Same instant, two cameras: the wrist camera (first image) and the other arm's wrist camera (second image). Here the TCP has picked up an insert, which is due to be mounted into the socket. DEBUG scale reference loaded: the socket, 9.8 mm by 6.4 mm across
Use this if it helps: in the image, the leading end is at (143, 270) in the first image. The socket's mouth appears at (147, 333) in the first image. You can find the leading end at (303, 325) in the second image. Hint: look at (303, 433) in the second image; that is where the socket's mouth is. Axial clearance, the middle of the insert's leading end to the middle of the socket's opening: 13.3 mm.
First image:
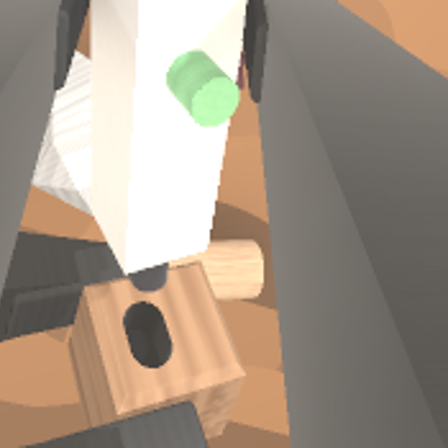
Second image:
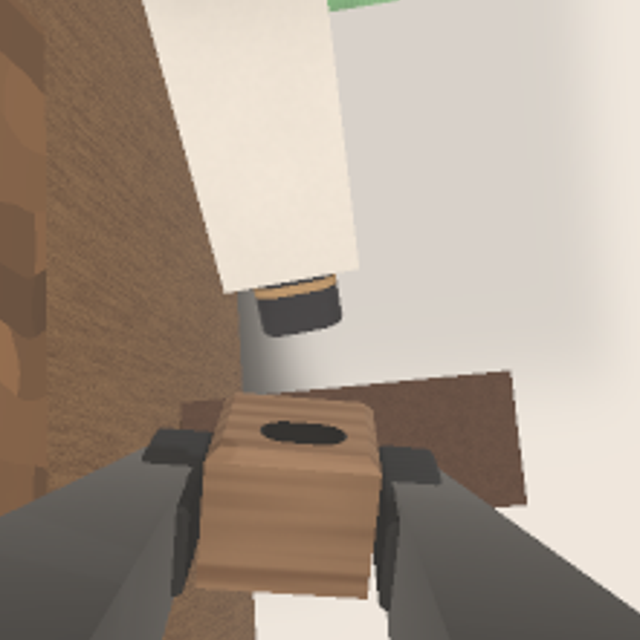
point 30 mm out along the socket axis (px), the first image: (196, 188)
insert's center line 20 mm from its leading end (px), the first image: (154, 139)
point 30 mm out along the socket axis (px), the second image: (328, 165)
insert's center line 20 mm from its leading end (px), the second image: (266, 137)
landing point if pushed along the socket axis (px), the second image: (292, 443)
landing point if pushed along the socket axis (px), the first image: (124, 331)

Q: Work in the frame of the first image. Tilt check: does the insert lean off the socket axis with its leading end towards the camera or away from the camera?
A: towards

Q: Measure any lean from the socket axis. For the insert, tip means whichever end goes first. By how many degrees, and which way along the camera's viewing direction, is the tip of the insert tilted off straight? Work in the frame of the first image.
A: 11° toward the camera

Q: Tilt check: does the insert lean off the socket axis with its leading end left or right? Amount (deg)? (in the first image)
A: 11° right

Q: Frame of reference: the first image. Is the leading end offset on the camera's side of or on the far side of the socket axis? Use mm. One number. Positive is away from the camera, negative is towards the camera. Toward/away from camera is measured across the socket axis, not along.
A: -0.9

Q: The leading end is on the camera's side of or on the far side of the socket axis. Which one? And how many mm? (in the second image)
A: 3.2 mm to the camera's side

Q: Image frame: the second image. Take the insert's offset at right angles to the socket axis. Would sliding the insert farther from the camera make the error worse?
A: No

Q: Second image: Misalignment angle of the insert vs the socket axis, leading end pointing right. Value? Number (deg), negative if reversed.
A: 15

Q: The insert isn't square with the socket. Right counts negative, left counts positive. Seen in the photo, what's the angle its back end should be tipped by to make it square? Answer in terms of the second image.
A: -15°
